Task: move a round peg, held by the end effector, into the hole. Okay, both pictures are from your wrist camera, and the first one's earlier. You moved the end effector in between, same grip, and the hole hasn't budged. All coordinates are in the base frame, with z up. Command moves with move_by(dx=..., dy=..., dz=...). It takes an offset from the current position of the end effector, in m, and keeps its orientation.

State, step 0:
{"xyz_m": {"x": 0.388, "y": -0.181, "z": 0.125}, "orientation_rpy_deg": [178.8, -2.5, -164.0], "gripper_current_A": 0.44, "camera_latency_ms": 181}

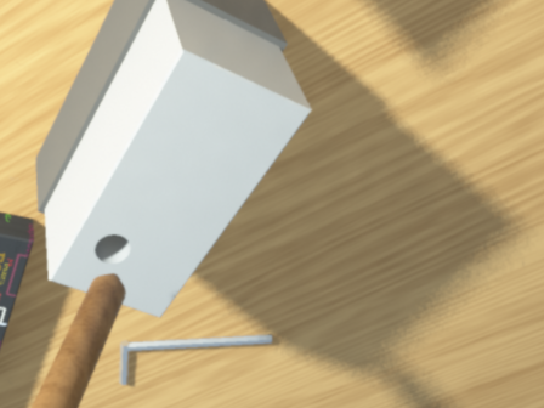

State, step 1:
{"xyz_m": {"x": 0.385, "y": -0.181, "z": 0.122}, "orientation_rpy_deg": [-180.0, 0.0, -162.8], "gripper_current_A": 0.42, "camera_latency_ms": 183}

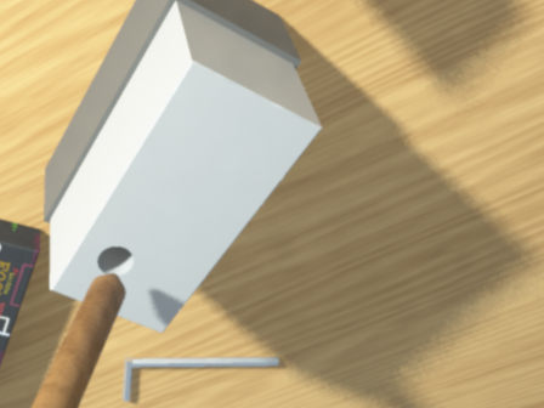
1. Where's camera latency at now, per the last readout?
183 ms
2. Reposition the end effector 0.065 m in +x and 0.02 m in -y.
move_by(dx=0.065, dy=-0.020, dz=0.000)
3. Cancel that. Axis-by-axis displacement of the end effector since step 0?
{"x": -0.003, "y": 0.000, "z": -0.003}
